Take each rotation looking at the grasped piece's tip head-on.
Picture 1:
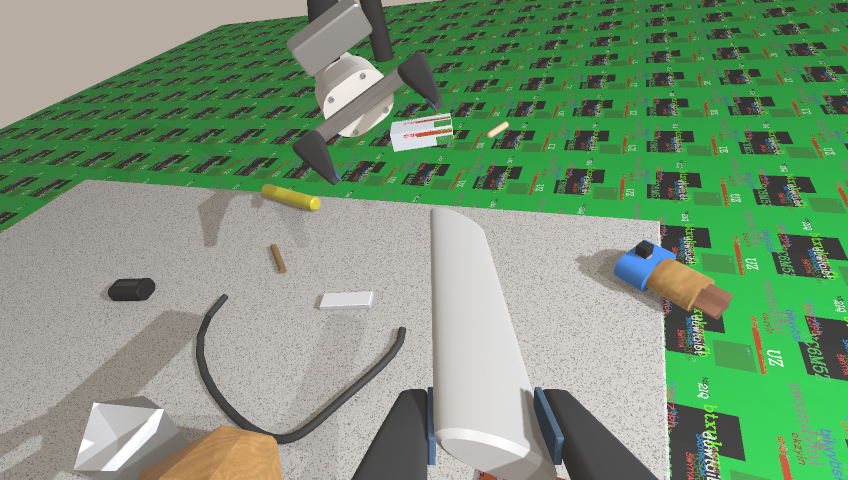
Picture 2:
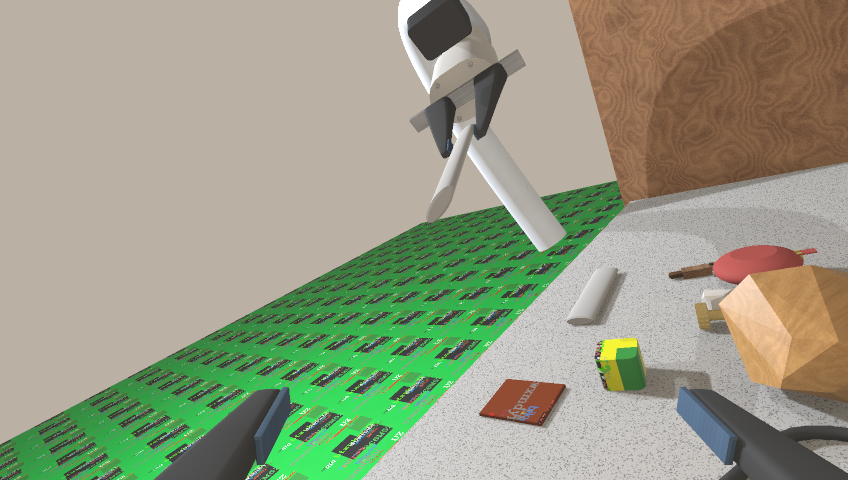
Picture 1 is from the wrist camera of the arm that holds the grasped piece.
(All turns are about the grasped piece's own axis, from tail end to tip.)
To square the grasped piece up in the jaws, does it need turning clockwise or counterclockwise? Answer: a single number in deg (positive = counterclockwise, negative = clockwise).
-28
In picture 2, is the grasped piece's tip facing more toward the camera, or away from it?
toward
